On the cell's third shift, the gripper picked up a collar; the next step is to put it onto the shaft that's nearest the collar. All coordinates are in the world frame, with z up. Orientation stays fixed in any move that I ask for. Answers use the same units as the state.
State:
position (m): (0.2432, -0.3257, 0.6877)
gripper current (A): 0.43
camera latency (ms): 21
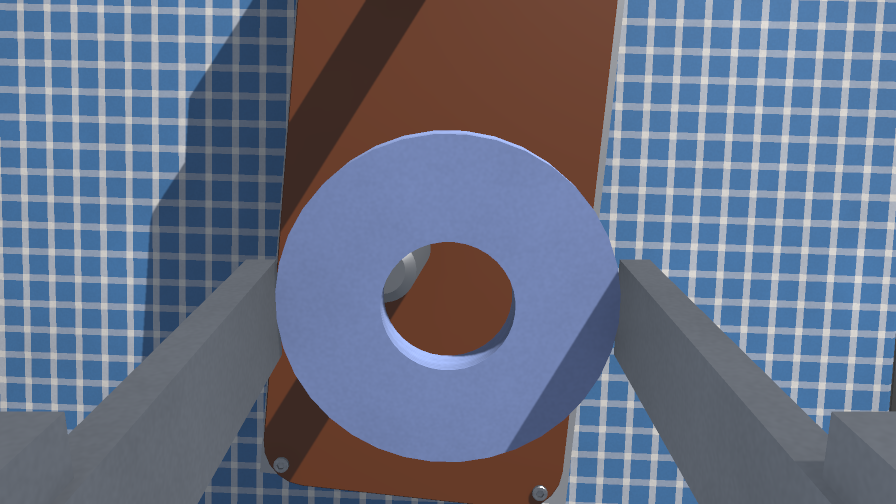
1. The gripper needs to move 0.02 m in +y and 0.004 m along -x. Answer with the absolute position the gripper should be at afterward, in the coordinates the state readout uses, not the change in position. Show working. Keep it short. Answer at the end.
Now at (0.2432, -0.3257, 0.6877)
Move by (-0.0040, 0.0200, 0.0000)
x: 0.2432 - 0.0040 = 0.2392
y: -0.3257 + 0.0200 = -0.3057
z: 0.6877 + 0.0000 = 0.6877
Answer: (0.2392, -0.3057, 0.6877)
